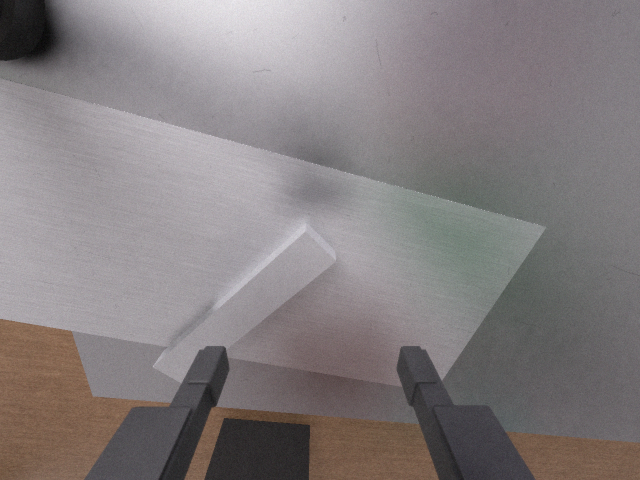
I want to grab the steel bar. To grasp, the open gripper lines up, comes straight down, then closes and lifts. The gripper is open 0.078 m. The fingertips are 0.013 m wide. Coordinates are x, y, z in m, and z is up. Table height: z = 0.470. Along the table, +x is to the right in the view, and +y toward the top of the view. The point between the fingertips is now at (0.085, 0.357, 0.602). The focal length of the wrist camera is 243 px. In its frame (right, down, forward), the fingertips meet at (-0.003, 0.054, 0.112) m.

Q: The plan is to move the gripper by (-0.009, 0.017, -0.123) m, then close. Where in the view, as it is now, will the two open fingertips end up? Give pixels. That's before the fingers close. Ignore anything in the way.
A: (260, 226) and (348, 227)

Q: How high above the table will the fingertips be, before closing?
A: 0.009 m

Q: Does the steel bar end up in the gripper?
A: No

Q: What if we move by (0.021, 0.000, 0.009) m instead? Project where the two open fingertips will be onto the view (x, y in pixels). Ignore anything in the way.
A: (271, 374) and (452, 374)

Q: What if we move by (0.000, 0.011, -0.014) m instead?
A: (233, 318) and (392, 318)
